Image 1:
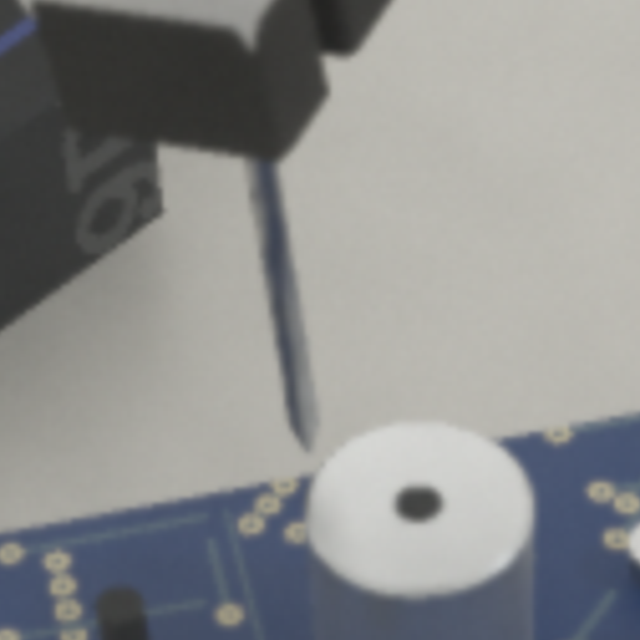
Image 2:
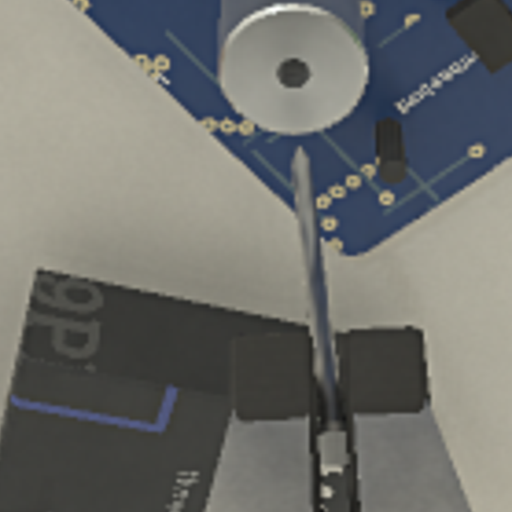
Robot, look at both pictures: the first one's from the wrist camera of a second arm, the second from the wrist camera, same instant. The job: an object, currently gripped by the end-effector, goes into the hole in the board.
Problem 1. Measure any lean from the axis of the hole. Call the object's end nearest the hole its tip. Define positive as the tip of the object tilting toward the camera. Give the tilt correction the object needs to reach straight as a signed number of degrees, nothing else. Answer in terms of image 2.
-2
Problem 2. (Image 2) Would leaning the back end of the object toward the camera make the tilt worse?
No
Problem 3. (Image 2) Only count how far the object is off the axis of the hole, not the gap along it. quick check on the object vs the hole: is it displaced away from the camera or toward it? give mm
away from the camera, 7.5 mm
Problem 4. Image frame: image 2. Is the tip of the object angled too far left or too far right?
Too far left
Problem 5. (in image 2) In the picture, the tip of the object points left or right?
left
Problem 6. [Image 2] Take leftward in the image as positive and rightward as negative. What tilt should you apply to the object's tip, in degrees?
-3°
